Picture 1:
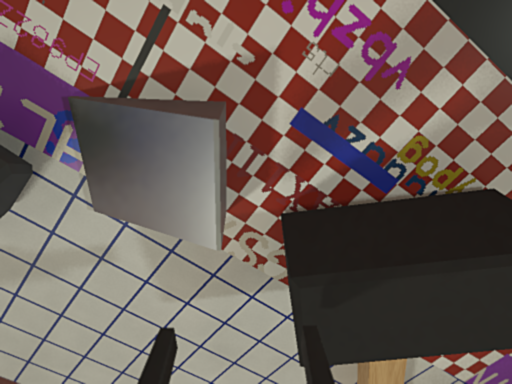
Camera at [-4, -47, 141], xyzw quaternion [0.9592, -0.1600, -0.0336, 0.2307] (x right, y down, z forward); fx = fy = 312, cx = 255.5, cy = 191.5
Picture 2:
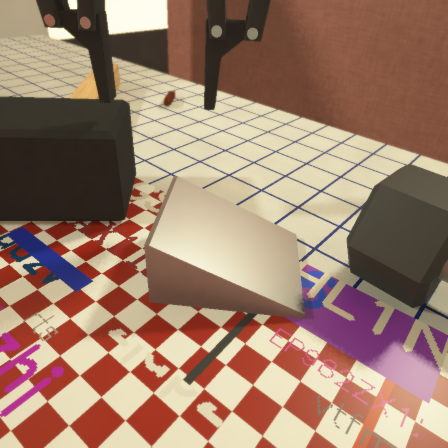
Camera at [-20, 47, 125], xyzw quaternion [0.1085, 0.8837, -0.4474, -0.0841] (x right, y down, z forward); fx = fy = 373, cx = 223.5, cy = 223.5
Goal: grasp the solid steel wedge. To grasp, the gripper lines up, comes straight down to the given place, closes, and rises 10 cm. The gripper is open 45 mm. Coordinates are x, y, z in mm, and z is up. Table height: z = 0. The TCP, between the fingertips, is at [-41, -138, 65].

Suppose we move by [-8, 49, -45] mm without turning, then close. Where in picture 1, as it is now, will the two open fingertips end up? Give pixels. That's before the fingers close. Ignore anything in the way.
[133, 175] and [239, 174]

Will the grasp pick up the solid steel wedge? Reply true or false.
false

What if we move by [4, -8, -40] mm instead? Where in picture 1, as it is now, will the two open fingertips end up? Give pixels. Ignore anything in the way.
[209, 274] and [302, 272]
